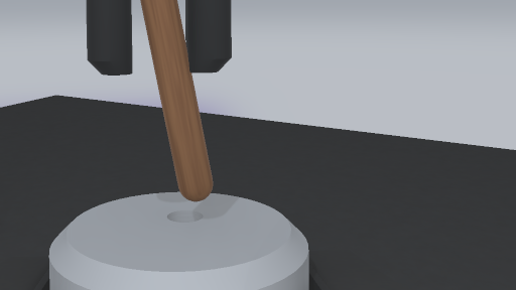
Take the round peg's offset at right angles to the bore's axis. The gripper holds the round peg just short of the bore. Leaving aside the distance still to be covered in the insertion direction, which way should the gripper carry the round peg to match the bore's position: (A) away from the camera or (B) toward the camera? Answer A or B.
A

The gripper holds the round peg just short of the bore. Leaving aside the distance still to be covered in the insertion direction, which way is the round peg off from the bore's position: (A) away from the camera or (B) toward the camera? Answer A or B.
B

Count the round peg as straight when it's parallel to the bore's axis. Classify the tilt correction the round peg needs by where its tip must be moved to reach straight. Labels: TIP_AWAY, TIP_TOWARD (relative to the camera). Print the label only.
TIP_TOWARD

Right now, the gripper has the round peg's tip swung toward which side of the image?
Right

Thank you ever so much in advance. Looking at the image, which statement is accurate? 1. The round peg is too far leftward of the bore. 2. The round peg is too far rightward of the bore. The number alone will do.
2
